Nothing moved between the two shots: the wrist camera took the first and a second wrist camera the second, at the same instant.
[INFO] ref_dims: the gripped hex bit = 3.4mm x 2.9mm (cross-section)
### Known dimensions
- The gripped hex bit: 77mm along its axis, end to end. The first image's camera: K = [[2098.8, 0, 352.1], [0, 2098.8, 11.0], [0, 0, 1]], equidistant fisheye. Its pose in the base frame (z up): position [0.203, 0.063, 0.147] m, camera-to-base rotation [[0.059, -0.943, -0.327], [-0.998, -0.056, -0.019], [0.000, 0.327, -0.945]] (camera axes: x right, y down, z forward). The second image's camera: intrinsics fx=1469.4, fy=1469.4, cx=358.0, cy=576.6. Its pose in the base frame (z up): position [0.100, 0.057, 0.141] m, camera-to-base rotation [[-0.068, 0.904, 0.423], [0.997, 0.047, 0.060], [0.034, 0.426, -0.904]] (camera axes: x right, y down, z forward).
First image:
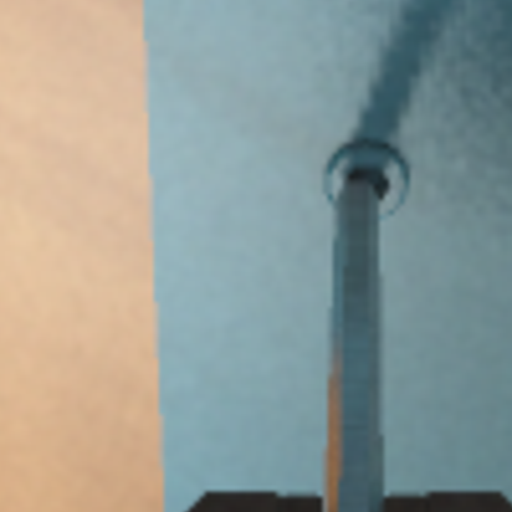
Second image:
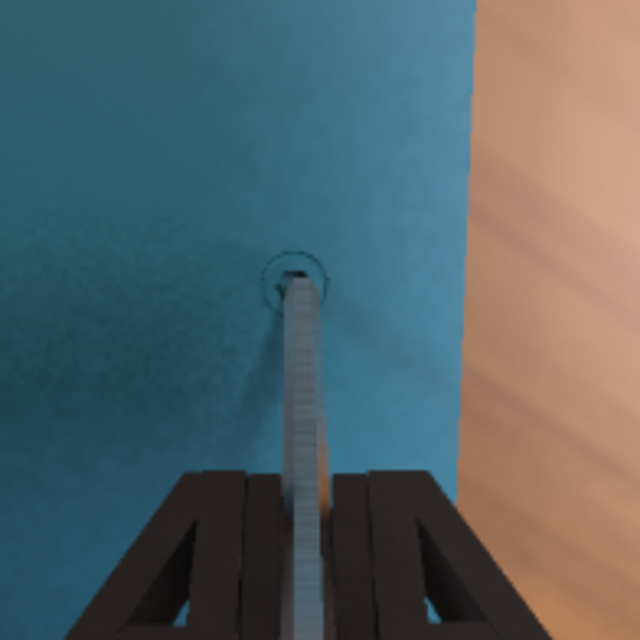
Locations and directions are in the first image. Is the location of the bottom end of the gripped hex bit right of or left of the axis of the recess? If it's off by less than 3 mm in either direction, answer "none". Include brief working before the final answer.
Leading end at (357, 197), recess at (366, 185)
Gap along the axis ≈ 2.1 mm
Pushed straight in, it lands at (357, 186)
Its miss has a component of 9.5 px left
Scale that way ≈ 12.75 px/mm
Offset = 9.5 / 12.75 = 0.7 mm
So: none
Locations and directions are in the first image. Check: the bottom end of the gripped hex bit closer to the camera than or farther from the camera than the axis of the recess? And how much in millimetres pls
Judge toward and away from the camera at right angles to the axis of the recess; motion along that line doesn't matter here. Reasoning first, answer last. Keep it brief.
The first image: leading end at (357, 197), recess at (366, 185)
The second image: leading end at (302, 291), recess at (294, 287)
Let g be the gap along the axis, d the offset away from the first image's camera, and s the offset to the right in the first image
s ≈ -0.7 mm
In the first image it looks 0.9 mm out along the axis: 0.4 g + 0.91 d + 0.01 s = 0.9
In the second image it looks 0.4 mm out along the axis: 0.24 g - 0.97 d + 0.04 s = 0.4
Solving: g = 2.1 mm, d = 0.1 mm
So: farther, 0.1 mm
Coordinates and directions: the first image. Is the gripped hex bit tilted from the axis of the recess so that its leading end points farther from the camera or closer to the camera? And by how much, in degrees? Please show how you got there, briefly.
Leading end at (357, 197)
30 mm back along its center line: (355, 367)
If it were straight, that would be at (358, 386)
The difference has a component of 18.9 px closer to the camera
At about 13.51 px/mm, that's 18.9 / 13.51 = 1.4 mm
Its back end leans asin(1.4 / 30) = 3° that way, so its leading end points farther from the camera
So: farther, 3 deg
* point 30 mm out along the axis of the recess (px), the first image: (369, 370)
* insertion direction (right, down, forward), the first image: [0.00, -0.33, 0.95]
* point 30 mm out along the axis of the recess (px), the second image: (292, 378)
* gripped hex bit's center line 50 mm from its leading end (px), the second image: (306, 508)
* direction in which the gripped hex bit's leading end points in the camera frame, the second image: [-0.04, -0.47, 0.88]
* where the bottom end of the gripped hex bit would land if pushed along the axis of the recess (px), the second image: (302, 286)
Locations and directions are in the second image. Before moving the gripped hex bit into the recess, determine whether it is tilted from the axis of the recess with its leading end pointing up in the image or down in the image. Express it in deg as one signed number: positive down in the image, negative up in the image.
-3
